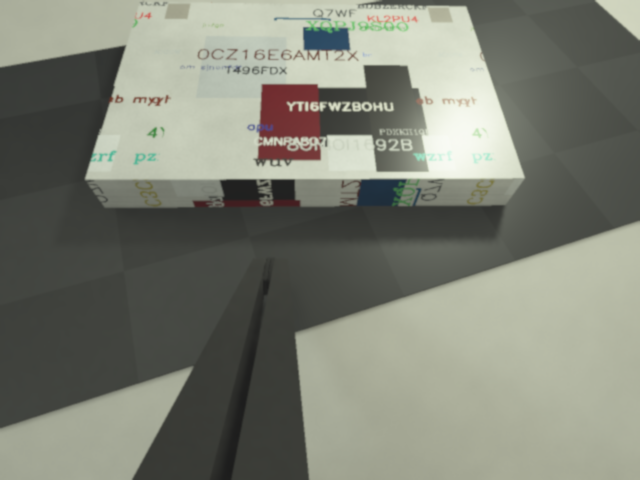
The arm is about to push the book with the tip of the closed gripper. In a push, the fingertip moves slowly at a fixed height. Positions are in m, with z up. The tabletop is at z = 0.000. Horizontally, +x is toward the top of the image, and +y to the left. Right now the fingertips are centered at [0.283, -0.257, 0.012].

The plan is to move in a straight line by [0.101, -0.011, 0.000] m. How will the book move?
It slides along with almost no turn.
